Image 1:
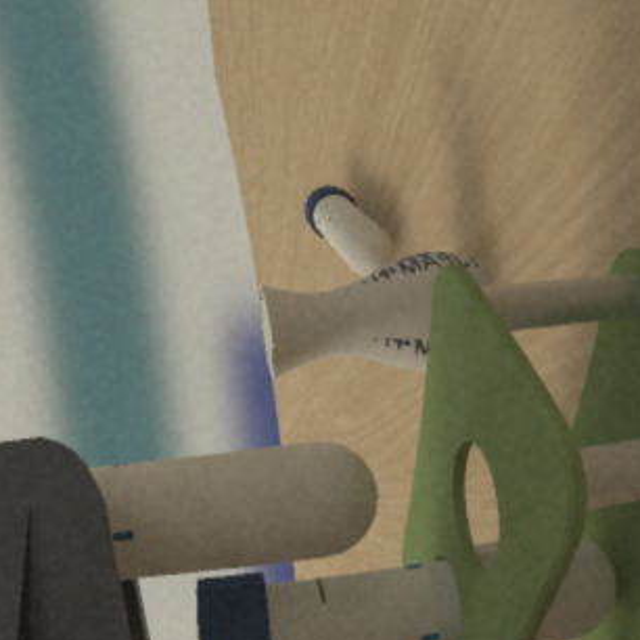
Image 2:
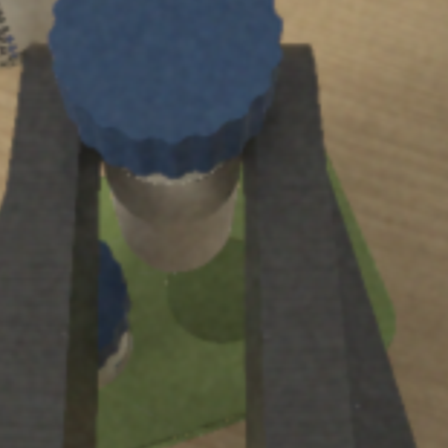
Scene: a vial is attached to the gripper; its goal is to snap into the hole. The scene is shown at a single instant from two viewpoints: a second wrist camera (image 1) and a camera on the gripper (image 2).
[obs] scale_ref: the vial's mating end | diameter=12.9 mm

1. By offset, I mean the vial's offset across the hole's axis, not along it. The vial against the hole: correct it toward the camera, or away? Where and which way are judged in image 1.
toward the camera
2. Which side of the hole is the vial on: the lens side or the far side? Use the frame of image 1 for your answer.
the far side
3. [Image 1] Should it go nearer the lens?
Yes
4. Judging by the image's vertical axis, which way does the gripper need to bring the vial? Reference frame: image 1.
Down
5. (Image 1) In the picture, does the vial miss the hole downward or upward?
It misses upward in the picture.
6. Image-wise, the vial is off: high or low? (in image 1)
High
